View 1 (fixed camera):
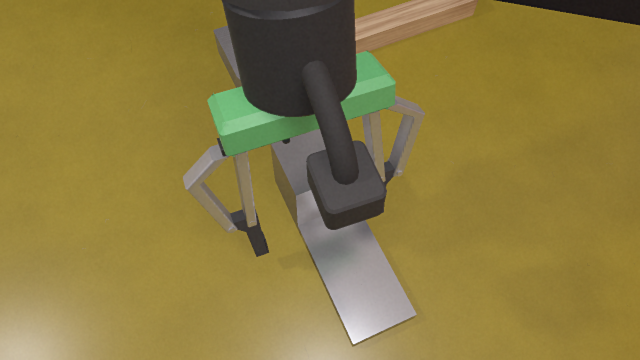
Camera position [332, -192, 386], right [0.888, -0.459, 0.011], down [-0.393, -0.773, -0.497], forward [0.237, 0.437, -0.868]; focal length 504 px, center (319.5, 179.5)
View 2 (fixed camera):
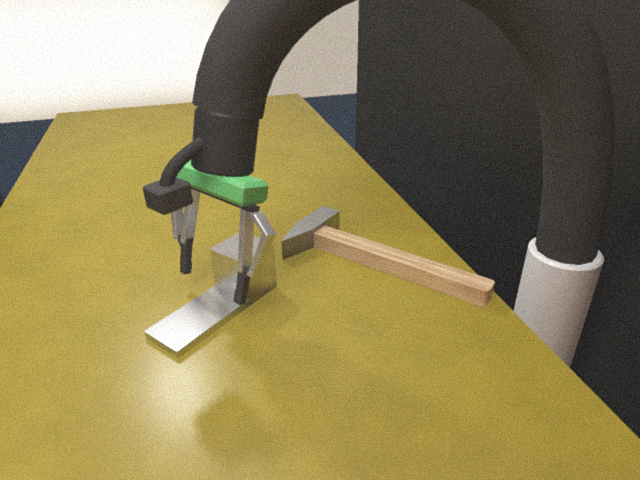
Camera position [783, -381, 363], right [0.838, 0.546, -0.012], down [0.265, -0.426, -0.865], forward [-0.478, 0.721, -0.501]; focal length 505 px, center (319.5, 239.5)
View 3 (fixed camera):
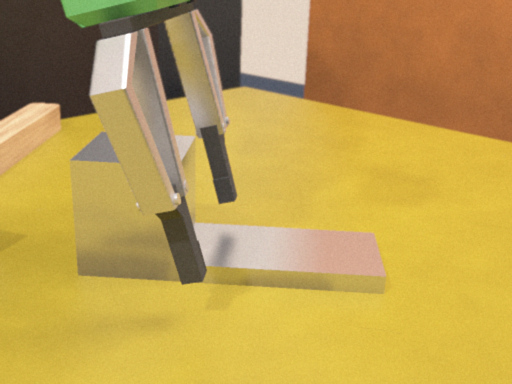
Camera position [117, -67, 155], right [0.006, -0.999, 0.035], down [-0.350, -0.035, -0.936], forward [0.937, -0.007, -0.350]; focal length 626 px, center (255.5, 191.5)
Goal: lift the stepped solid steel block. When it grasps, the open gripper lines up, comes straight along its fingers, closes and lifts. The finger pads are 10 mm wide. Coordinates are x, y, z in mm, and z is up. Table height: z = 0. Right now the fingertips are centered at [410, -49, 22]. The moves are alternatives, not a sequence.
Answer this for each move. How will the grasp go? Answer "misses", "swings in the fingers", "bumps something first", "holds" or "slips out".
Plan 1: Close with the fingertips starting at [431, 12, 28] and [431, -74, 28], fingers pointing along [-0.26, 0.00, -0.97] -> bumps something first
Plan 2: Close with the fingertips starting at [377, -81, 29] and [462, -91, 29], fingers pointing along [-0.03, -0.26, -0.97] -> misses
